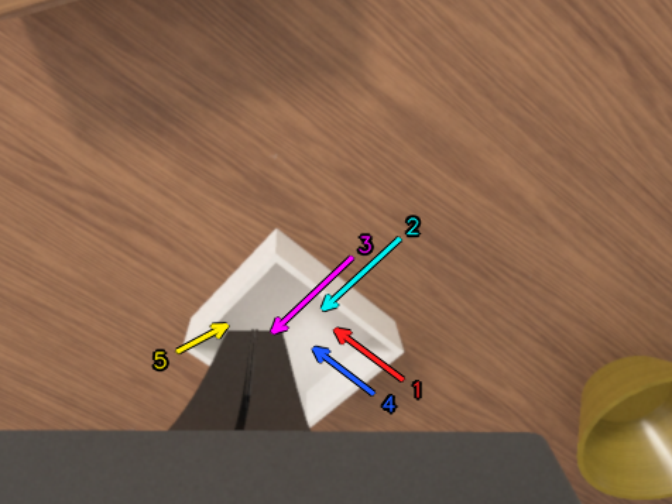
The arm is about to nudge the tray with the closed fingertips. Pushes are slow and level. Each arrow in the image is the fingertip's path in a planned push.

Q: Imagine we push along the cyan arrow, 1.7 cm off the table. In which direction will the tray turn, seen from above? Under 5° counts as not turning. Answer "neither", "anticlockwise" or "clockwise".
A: neither
